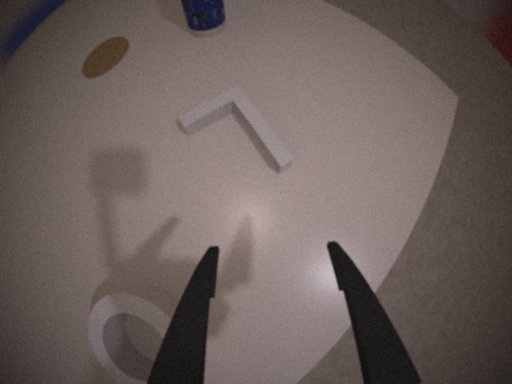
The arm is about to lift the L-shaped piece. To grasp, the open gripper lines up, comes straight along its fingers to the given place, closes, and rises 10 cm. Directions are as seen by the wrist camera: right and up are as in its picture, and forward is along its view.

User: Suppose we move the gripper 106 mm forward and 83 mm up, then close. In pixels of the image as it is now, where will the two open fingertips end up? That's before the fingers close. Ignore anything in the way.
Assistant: [236, 140] and [294, 139]

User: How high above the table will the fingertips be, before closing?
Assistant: 21 mm

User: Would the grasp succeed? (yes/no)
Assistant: no

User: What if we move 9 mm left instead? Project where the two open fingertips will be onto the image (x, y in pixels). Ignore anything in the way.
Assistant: [202, 247] and [310, 244]

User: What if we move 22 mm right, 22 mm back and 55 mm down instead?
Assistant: [260, 353] and [365, 339]

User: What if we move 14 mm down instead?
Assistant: [220, 271] and [326, 266]

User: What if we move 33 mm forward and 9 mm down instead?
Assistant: [226, 249] and [312, 245]

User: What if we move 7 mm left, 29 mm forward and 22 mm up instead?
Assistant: [215, 205] and [305, 202]

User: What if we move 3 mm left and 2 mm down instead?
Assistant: [213, 251] and [321, 247]

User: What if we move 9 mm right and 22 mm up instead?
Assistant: [235, 207] and [342, 203]

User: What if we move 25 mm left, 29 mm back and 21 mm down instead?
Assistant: [159, 302] and [289, 304]
